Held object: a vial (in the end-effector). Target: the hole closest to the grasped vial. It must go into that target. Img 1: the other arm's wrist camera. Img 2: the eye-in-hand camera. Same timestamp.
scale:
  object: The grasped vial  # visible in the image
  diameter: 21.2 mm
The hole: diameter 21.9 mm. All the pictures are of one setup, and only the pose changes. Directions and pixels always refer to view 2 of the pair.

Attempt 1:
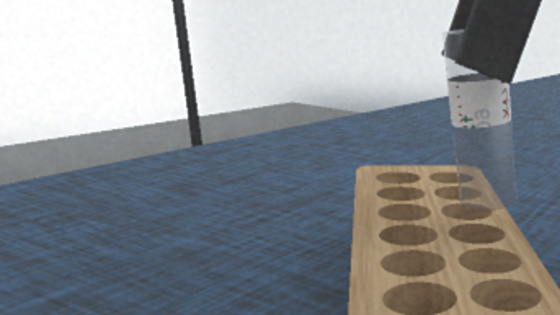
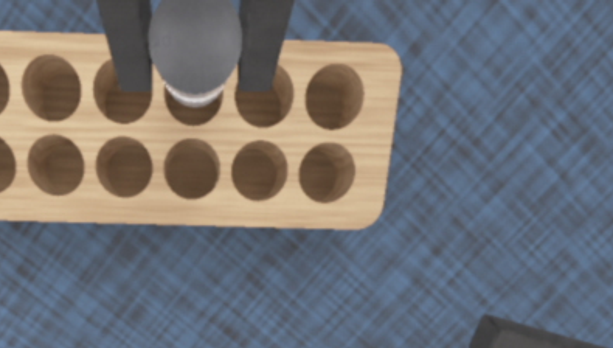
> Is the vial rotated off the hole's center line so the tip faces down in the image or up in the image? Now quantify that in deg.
8 deg up
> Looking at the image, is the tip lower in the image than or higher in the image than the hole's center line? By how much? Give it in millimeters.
3.9 mm higher
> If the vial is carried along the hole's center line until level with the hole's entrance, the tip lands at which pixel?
(194, 81)

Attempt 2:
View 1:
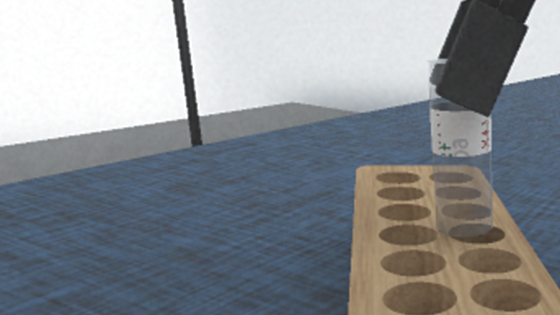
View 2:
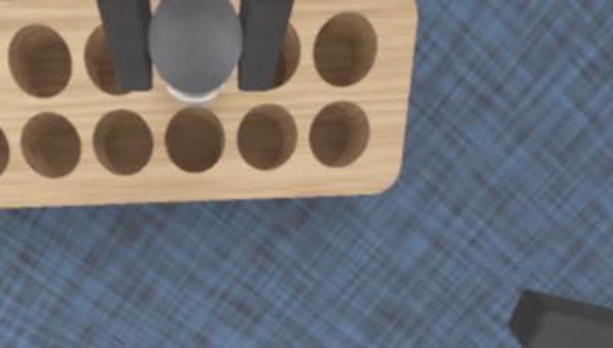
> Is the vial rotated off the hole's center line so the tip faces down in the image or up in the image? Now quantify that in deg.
4 deg up
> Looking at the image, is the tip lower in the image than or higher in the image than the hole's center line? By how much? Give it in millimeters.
4.8 mm lower
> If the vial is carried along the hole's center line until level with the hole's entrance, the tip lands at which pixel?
(195, 72)

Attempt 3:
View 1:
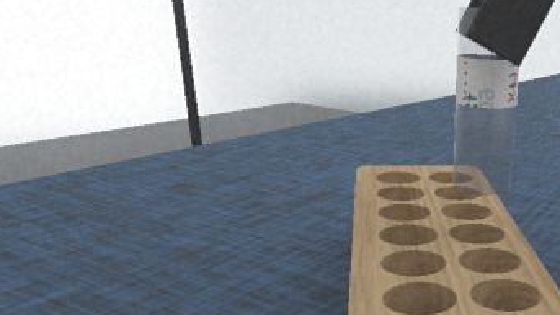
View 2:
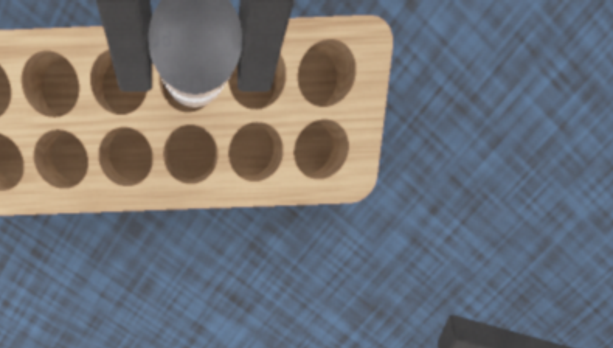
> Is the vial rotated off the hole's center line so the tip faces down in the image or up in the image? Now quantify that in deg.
0 deg
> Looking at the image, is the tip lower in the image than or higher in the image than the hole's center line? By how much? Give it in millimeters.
0.7 mm higher
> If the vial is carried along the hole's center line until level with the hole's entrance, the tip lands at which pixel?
(195, 77)

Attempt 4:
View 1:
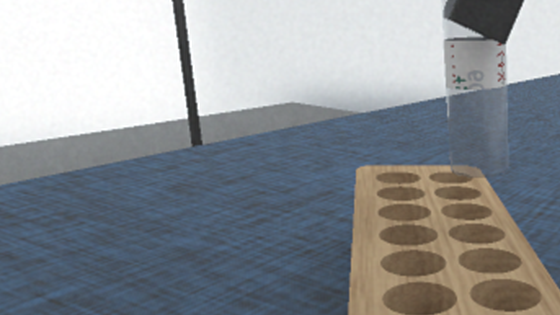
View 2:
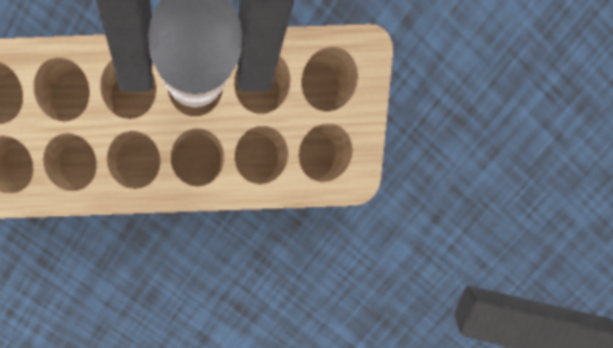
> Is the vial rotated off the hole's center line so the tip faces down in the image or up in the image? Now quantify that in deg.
5 deg up
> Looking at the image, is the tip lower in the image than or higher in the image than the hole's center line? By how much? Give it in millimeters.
0.0 mm
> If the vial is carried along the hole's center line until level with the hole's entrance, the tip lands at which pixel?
(195, 85)

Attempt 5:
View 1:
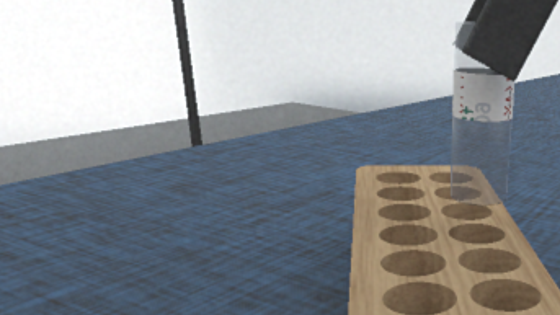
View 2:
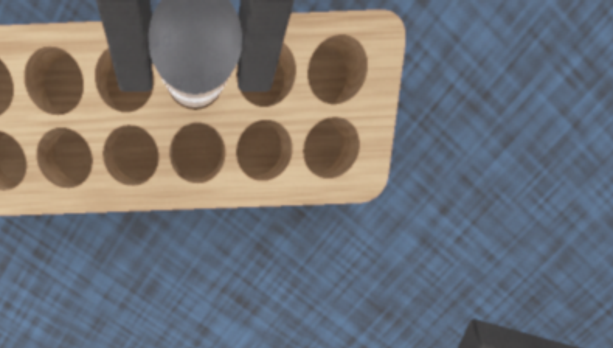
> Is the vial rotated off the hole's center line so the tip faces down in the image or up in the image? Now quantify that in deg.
0 deg
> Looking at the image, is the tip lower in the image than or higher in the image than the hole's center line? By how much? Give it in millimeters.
0.0 mm
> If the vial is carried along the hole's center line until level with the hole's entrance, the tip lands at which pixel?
(195, 76)
